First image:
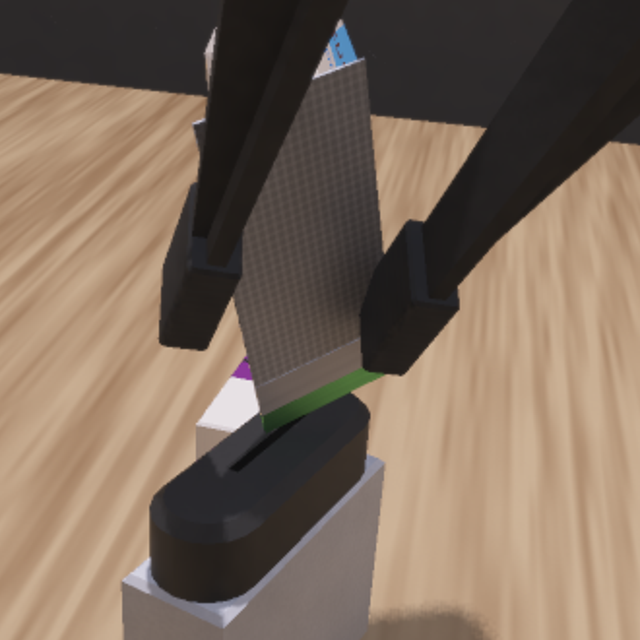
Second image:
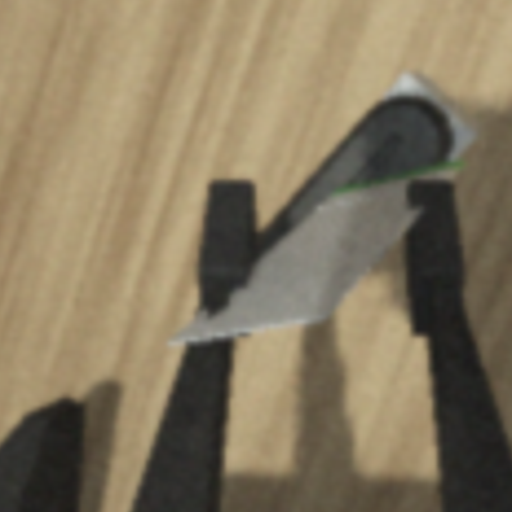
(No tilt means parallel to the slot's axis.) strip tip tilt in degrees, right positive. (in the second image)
13

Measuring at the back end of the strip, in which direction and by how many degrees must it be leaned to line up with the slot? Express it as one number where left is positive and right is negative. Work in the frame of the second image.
-13°

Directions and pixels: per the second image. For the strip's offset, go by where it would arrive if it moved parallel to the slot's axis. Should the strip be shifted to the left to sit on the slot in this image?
Yes

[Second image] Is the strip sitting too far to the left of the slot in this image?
No

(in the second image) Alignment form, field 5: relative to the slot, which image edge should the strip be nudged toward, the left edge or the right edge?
Left edge

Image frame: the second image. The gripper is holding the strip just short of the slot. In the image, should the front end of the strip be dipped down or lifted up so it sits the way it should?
down

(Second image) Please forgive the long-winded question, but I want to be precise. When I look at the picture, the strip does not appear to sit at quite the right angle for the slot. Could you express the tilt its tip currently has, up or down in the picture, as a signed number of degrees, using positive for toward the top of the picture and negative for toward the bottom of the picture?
+15°

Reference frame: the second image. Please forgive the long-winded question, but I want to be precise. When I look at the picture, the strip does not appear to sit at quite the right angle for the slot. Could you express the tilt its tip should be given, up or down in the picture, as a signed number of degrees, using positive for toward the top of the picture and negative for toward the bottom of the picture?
-15°

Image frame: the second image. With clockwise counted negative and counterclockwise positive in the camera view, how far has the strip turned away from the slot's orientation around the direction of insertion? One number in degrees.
-32°

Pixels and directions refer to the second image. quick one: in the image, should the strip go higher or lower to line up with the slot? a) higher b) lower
b

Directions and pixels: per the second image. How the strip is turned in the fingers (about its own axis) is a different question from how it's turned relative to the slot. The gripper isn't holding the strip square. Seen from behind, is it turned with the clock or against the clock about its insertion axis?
It's turned against the clock.
